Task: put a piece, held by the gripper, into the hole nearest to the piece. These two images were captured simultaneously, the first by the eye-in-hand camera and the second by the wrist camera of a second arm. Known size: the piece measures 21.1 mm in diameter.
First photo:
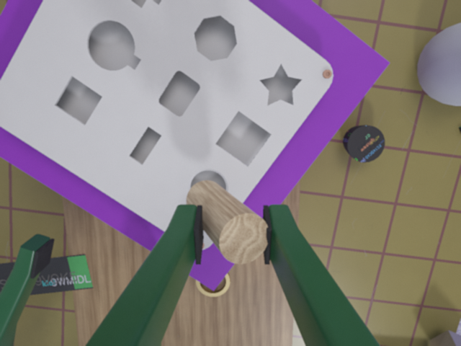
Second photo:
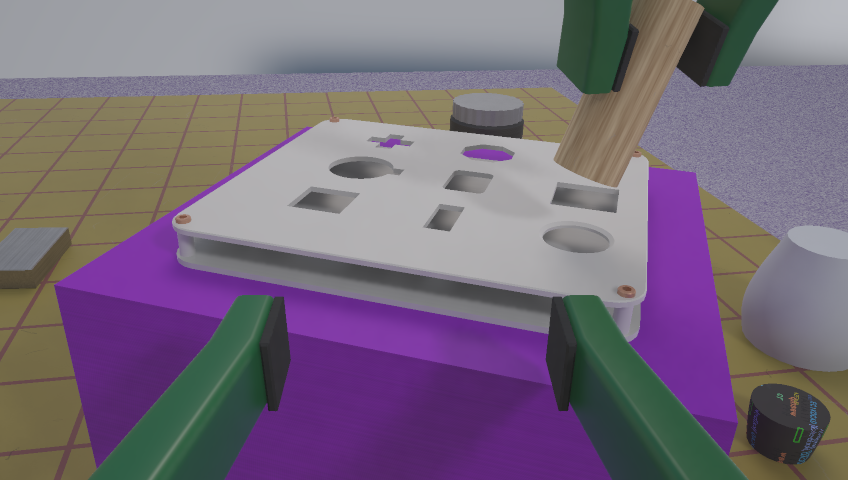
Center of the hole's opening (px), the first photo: (208, 188)
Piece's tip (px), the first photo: (205, 199)
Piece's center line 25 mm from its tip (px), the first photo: (220, 214)
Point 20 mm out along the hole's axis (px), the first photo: (205, 198)
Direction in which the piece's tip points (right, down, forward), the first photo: [-0.35, -0.22, 0.91]
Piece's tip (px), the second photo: (585, 172)
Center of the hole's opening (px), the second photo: (576, 236)
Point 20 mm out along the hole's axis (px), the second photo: (584, 177)
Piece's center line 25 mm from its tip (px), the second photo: (621, 95)
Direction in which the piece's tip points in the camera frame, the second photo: [-0.36, 0.88, 0.30]
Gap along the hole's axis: 22 mm
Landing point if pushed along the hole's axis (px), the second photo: (576, 236)
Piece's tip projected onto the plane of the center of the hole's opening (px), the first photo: (208, 188)
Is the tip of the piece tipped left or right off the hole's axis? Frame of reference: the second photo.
Left
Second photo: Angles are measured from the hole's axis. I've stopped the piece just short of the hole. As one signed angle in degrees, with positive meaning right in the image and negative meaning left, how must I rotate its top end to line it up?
-17.0°
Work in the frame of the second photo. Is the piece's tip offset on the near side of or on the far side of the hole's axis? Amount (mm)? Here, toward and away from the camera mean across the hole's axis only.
0 mm
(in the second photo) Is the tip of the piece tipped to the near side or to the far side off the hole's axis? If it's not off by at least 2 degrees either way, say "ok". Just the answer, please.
Near side
